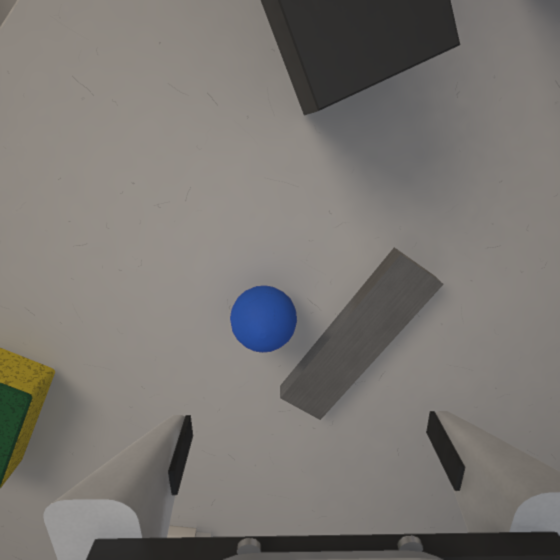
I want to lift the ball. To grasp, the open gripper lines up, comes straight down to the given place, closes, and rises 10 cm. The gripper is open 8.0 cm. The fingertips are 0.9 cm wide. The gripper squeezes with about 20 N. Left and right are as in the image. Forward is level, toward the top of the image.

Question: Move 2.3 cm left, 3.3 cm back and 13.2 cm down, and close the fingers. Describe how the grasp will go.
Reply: It's held firmly, and lifts cleanly.

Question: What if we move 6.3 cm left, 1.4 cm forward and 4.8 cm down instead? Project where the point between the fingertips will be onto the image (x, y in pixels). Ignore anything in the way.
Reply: [159, 320]

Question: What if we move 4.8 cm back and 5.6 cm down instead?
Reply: [298, 418]
